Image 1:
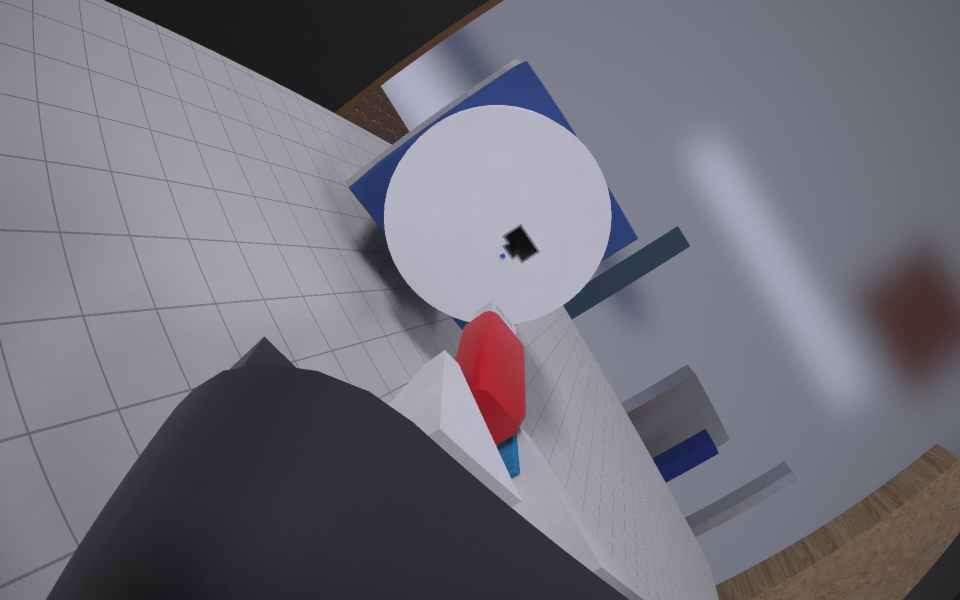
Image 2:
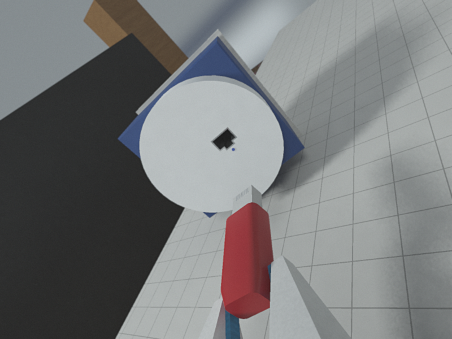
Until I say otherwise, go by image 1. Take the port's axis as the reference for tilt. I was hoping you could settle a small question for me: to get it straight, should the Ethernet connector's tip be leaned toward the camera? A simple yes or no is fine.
Yes
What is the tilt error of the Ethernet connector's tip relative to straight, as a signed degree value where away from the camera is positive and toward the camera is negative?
+5°
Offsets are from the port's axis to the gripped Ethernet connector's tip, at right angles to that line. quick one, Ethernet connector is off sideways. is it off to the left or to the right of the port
to the left
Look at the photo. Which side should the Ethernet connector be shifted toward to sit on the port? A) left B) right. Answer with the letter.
B
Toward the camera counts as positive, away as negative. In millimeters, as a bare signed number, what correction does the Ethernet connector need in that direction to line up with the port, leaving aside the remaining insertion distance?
7.2
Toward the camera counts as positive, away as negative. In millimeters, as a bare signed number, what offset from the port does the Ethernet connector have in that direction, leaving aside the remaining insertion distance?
-7.2
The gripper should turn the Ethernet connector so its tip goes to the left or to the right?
So the tip goes to the left.
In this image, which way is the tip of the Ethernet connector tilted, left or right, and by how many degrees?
Right, 3 degrees
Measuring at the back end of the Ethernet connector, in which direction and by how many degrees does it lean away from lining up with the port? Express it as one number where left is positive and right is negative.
+3°
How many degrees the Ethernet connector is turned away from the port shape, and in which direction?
4° counterclockwise
